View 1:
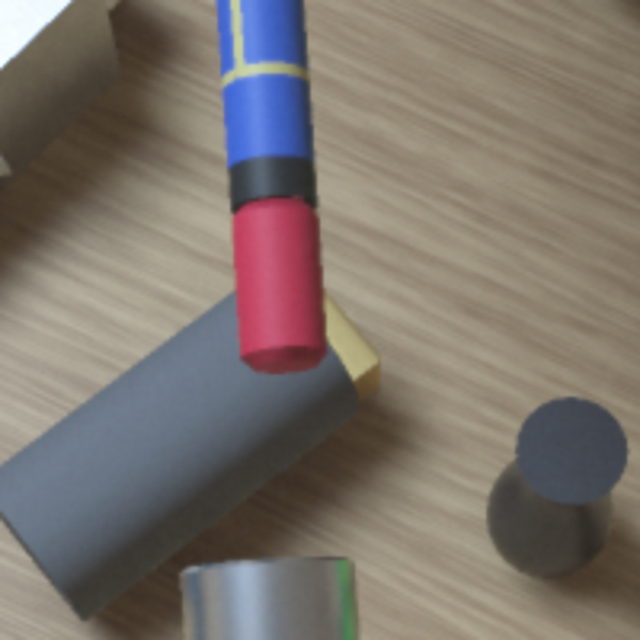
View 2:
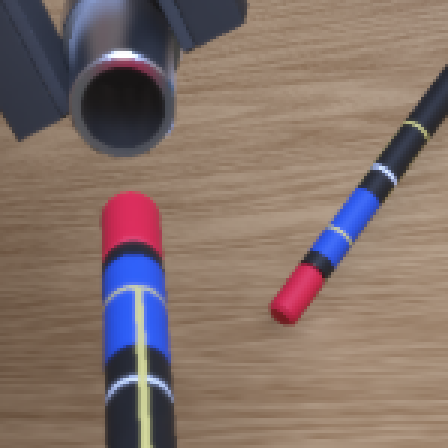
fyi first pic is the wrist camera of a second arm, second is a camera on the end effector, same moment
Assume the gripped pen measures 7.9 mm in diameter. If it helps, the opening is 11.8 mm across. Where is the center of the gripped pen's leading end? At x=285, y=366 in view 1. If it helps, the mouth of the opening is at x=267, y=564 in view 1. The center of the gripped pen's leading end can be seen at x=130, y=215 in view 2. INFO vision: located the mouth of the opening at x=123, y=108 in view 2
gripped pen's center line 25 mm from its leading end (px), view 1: x=266, y=91
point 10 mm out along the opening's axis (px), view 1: x=258, y=448
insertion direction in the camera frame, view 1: [0.07, 1.00, 0.01]
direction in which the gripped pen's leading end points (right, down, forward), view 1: [0.07, 1.00, -0.03]
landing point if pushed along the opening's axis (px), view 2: x=129, y=158
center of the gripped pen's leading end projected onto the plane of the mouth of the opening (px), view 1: x=300, y=567
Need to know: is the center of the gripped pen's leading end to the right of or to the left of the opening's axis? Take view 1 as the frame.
right
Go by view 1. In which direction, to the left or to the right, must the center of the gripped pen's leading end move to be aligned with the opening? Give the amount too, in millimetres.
left, 2.9 mm
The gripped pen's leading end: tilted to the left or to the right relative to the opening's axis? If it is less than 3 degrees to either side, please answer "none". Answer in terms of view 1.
none
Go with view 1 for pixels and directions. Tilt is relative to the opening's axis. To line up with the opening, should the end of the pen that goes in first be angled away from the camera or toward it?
away
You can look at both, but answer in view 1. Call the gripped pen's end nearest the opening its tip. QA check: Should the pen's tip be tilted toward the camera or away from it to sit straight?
The tip should be tilted 2° away from the camera.
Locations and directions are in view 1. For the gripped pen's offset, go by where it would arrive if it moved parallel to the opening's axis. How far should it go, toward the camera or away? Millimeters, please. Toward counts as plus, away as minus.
+6.7 mm
